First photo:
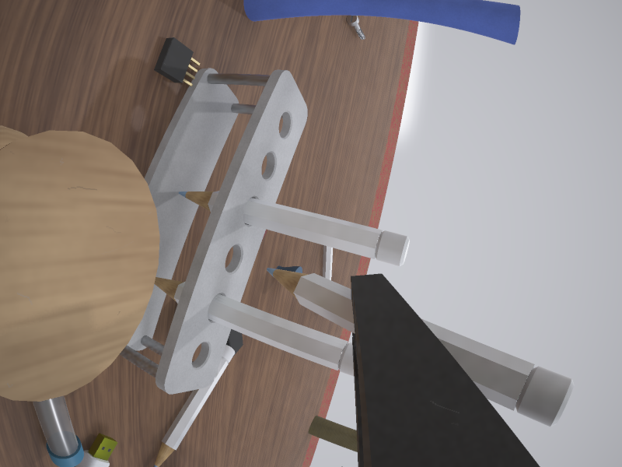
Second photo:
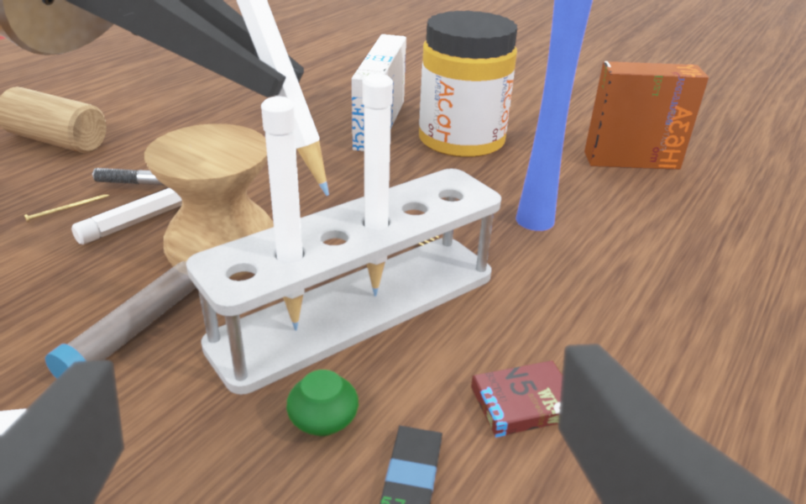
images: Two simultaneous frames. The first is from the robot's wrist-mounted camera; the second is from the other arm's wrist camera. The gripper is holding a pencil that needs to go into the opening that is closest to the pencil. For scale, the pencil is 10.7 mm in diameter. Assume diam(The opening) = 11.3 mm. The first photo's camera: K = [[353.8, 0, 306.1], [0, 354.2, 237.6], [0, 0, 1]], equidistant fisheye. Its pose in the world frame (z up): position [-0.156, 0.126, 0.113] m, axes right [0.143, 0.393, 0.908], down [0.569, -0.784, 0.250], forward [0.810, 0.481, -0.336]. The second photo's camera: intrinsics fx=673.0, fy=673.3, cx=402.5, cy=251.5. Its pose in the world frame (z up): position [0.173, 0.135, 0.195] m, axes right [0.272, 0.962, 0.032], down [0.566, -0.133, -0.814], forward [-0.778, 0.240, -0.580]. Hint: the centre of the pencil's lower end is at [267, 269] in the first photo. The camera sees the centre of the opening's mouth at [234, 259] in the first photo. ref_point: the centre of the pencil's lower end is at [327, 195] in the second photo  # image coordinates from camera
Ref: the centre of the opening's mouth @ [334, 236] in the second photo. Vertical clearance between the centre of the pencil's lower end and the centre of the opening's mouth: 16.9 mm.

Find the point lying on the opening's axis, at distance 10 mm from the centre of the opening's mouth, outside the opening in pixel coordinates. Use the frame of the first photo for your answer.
[256, 266]

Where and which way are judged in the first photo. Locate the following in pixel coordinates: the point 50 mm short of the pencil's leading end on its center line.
[379, 323]

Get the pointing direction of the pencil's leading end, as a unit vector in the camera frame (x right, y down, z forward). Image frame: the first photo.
[-0.65, -0.22, 0.72]

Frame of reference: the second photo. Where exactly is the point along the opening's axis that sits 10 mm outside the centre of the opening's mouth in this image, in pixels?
[333, 215]

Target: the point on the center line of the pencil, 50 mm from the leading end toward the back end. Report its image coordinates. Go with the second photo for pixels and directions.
[278, 69]

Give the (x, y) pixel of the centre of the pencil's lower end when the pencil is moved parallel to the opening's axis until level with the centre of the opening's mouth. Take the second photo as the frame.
[328, 231]

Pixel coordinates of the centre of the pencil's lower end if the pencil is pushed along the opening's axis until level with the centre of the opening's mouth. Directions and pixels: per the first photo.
[229, 256]

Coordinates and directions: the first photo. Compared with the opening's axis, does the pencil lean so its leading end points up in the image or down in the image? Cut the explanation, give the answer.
Up

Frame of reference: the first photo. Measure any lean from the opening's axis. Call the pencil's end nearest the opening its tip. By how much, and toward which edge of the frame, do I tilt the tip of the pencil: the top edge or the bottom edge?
6° toward the bottom edge

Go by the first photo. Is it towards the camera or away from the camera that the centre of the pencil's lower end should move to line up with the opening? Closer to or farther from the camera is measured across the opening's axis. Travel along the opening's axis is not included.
Away

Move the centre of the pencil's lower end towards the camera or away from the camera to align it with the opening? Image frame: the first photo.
Away

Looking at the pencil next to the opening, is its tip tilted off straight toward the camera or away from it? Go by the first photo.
Its tip is tilted off away from the camera.

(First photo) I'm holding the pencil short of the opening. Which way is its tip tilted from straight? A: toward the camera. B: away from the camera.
B
